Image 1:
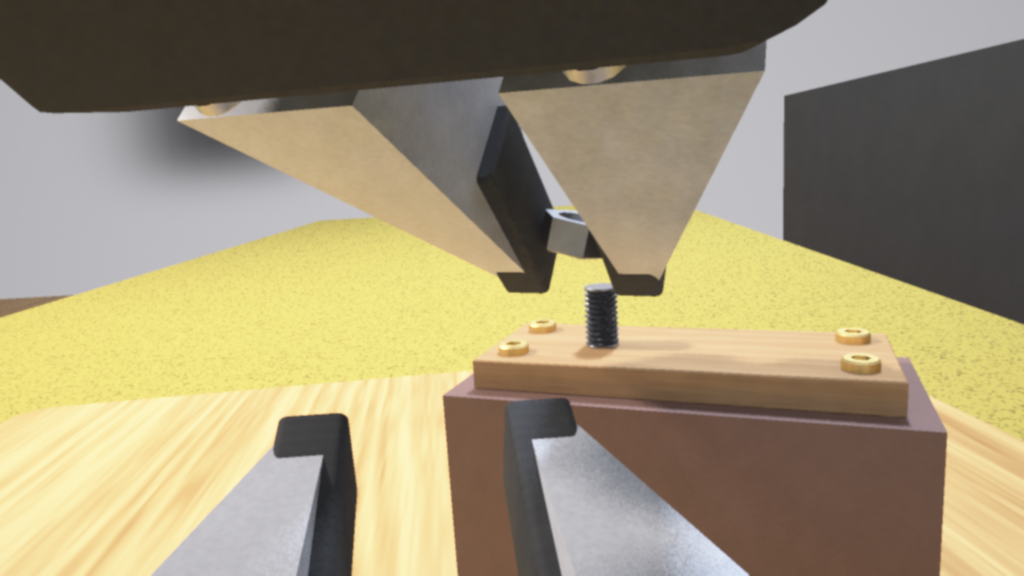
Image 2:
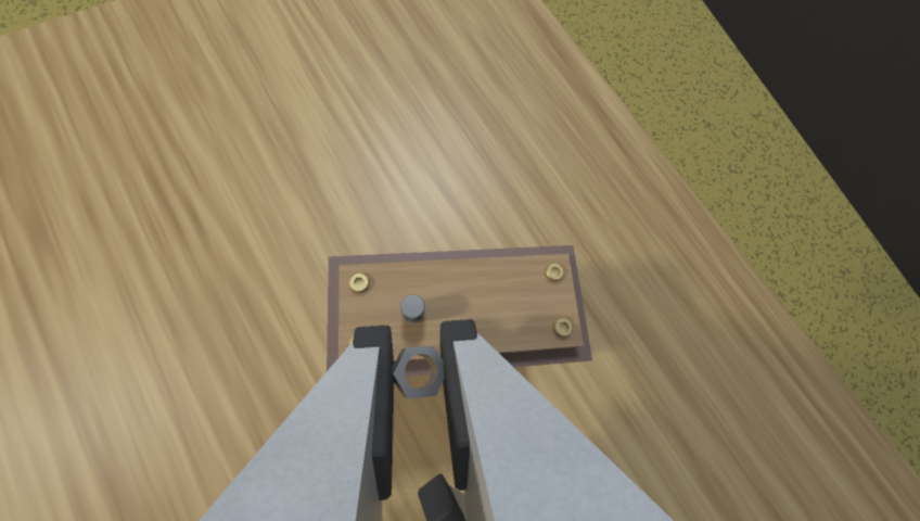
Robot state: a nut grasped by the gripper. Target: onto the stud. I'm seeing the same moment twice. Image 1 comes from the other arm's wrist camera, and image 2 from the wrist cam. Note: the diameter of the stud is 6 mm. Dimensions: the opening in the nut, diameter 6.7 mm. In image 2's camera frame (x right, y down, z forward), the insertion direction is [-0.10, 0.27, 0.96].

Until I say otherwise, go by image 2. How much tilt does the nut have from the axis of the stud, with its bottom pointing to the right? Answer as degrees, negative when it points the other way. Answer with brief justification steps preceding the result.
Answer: Bottom at (415, 371)
10 mm back along its center line: (428, 371)
If it were straight, that would be at (414, 372)
The difference has a component of 13.8 px to the right
At about 5.45 px/mm, that's 13.8 / 5.45 = 2.5 mm
Its upper end leans asin(2.5 / 10) = 14° that way, so its bottom points to the left
Answer: -14
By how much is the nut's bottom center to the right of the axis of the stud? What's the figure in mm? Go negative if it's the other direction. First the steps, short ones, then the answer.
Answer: Bottom at (415, 371), stud at (412, 306)
Gap along the axis ≈ 8.4 mm
Pushed straight on, it lands at (416, 371)
Its miss has a component of 5.6 px to the right
Scale that way ≈ 4.27 px/mm
Offset = 5.6 / 4.27 = 1.3 mm
Answer: 1.3
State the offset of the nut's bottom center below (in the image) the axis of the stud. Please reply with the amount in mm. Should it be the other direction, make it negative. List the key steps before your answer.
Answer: Bottom at (415, 371), stud at (412, 306)
Gap along the axis ≈ 8.4 mm
Pushed straight on, it lands at (416, 371)
Its miss has a component of 65.1 px toward the bottom of the picture
Scale that way ≈ 4.32 px/mm
Offset = 65.1 / 4.32 = 15.1 mm
Answer: 15.1
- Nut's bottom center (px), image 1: (573, 250)
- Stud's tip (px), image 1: (600, 285)
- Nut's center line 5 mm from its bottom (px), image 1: (580, 218)
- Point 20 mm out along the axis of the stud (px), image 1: (595, 168)
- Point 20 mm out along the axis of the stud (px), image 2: (409, 289)
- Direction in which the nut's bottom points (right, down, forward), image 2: [-0.35, 0.27, 0.90]
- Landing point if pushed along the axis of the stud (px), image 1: (576, 304)
